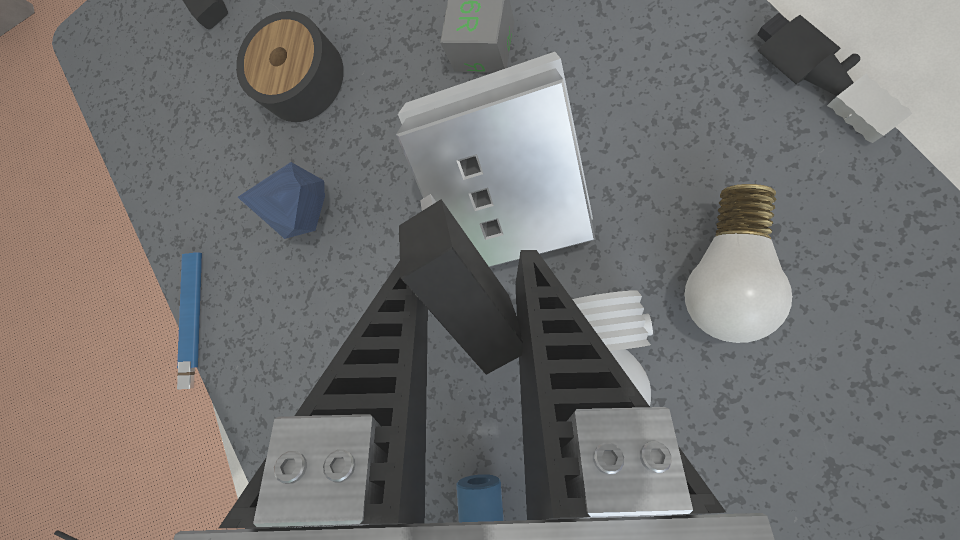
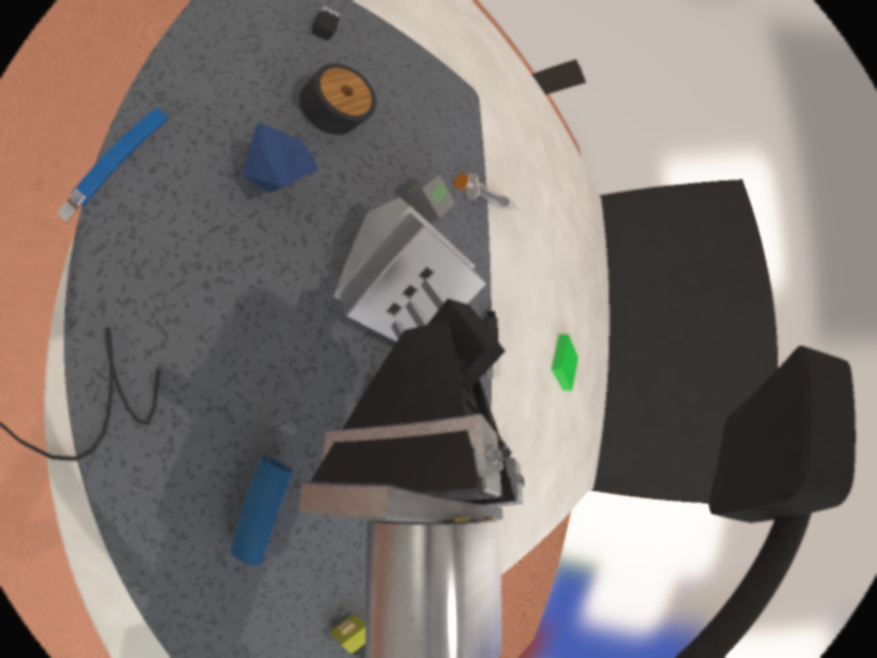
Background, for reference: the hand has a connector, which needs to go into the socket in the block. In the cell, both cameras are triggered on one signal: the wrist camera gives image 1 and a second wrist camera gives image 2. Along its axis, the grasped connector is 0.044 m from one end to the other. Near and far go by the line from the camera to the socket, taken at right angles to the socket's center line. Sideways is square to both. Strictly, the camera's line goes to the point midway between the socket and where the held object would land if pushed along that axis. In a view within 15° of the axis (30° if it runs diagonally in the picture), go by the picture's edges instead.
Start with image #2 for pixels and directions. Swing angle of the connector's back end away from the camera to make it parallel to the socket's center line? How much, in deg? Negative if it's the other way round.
-11.0
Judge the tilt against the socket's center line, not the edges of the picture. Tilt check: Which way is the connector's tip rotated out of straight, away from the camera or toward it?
The tip is rotated 11.0° toward the camera.
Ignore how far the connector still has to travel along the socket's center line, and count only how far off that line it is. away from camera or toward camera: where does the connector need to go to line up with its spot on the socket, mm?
away from camera, 9.1 mm
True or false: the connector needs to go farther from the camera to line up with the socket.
True
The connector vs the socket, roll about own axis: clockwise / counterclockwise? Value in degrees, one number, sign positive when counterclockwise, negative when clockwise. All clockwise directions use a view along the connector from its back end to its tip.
12.2
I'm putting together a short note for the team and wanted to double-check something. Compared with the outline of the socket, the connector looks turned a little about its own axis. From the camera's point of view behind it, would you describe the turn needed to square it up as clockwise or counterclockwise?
Clockwise
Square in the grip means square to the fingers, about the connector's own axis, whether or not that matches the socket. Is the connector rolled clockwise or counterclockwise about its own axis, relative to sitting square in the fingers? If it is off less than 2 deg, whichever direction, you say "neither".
counterclockwise
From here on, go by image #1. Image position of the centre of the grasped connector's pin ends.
[450, 231]
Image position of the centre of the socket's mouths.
[481, 199]
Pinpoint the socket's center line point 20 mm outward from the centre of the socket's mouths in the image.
[479, 226]
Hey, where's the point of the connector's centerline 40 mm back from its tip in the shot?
[468, 308]
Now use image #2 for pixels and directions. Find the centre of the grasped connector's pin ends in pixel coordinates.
[410, 304]
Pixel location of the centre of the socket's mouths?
[410, 292]
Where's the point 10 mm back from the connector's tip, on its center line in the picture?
[420, 320]
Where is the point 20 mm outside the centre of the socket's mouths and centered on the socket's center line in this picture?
[425, 315]
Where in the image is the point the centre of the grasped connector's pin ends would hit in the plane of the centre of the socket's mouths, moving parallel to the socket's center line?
[397, 282]
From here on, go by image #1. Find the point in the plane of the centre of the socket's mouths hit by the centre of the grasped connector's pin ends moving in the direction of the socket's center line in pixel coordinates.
[454, 206]
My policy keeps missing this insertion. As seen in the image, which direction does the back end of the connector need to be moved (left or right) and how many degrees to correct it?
Left, 10.9 degrees
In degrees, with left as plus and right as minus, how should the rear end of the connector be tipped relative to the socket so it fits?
+10.9°
